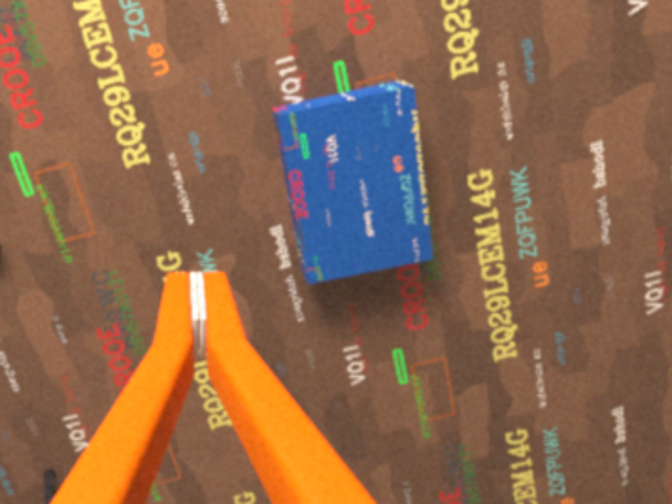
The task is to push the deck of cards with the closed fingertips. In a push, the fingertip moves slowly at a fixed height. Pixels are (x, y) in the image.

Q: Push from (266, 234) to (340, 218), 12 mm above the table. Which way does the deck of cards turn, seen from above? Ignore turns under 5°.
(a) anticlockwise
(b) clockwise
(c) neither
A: a
